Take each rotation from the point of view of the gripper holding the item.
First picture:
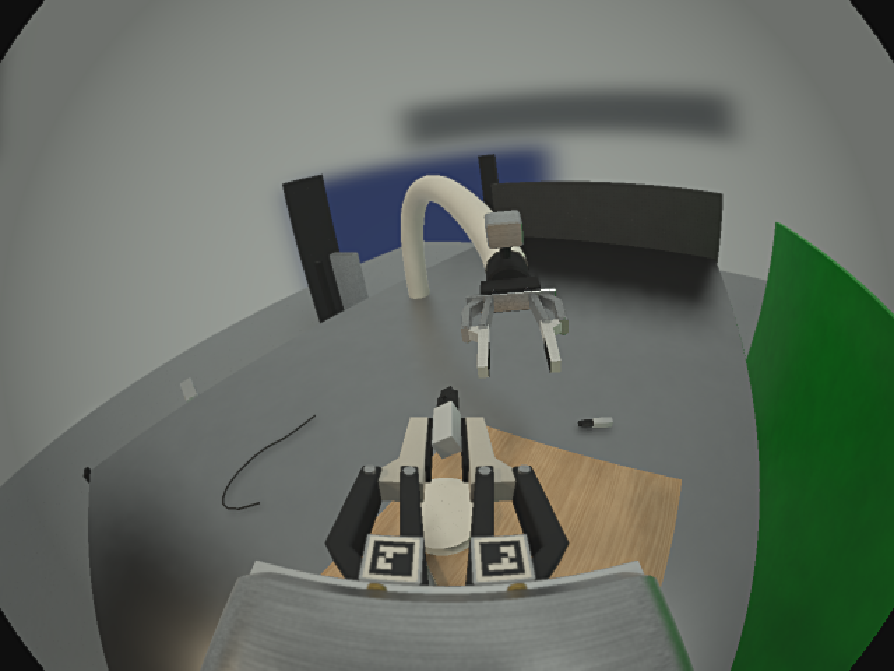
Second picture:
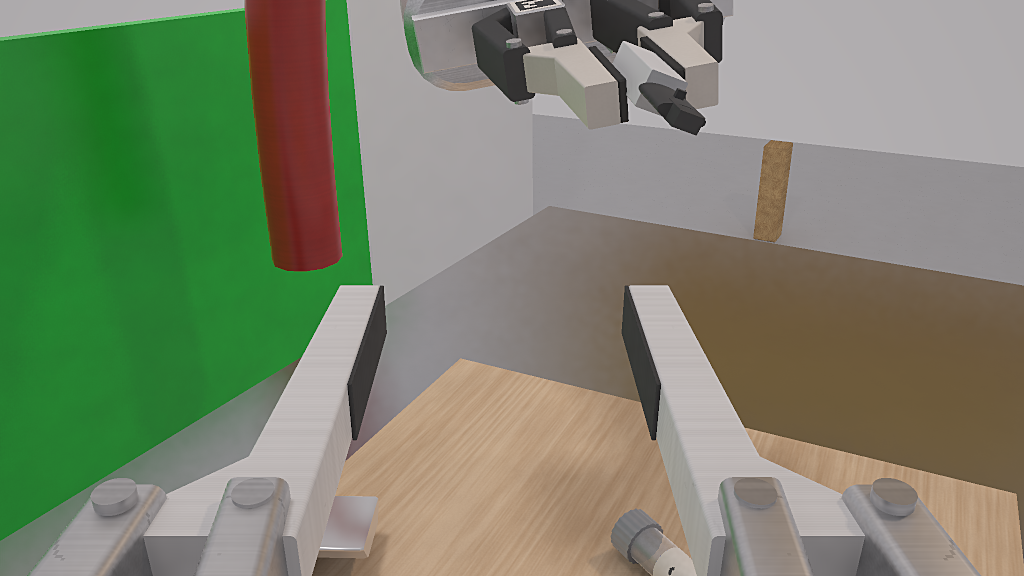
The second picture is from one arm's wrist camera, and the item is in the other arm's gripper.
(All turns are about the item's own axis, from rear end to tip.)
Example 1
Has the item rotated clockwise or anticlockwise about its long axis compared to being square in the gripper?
anticlockwise
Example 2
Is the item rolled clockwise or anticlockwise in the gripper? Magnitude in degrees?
anticlockwise, 30°
